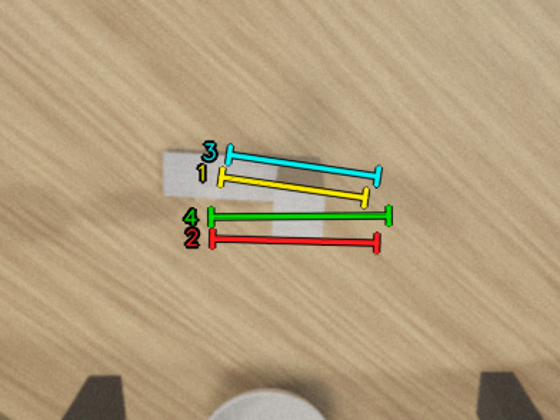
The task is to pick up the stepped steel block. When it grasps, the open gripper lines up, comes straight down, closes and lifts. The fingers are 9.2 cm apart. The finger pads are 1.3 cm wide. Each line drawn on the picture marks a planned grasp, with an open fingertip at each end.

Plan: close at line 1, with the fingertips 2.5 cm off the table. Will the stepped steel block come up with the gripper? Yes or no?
Yes
